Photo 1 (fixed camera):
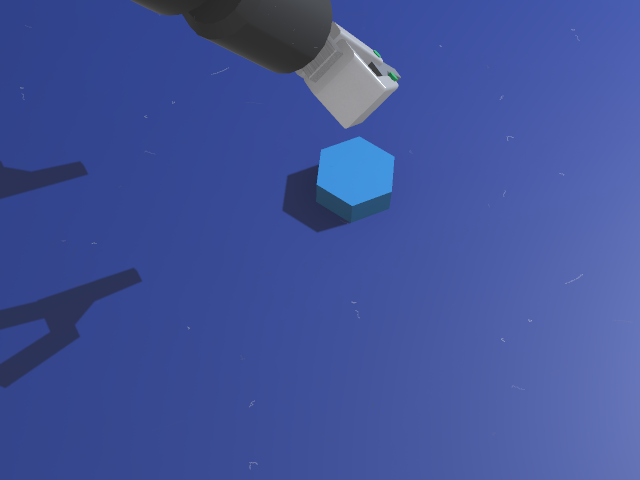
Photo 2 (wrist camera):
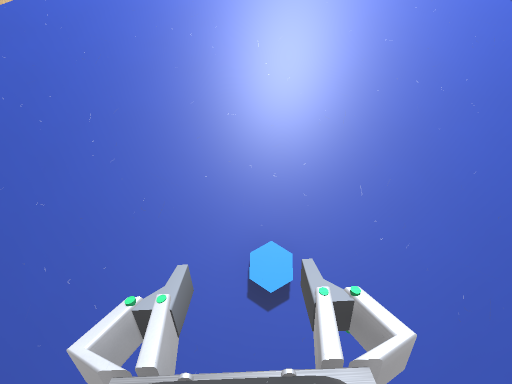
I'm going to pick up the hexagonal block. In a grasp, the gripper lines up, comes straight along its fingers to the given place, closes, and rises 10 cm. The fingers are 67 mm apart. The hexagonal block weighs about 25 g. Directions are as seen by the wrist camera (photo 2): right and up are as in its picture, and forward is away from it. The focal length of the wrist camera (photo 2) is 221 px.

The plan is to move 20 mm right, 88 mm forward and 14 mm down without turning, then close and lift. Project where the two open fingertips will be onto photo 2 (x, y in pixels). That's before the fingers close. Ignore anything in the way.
(236, 258) and (303, 255)

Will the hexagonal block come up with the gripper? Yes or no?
Yes

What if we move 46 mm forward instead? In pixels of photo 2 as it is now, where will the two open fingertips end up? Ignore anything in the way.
(207, 256) and (289, 252)

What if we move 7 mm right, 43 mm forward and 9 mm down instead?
(215, 268) and (298, 264)
